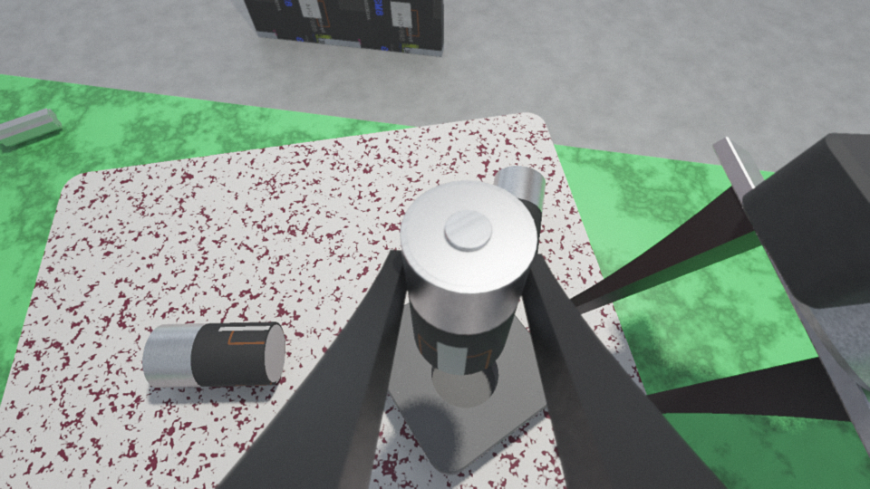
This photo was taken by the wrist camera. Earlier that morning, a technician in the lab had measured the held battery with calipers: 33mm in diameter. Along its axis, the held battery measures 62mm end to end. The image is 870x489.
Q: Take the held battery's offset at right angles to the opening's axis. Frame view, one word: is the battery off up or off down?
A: down

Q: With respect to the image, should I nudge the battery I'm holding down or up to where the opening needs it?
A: up

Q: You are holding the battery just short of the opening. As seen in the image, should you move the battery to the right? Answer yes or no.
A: Yes

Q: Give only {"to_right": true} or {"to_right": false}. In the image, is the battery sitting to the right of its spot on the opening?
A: {"to_right": false}

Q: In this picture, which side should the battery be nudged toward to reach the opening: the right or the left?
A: It should be nudged toward the right.

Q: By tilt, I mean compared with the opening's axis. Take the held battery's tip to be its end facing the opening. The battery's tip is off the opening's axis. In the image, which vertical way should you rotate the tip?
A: Up

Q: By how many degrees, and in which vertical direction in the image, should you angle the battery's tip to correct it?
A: 4° up
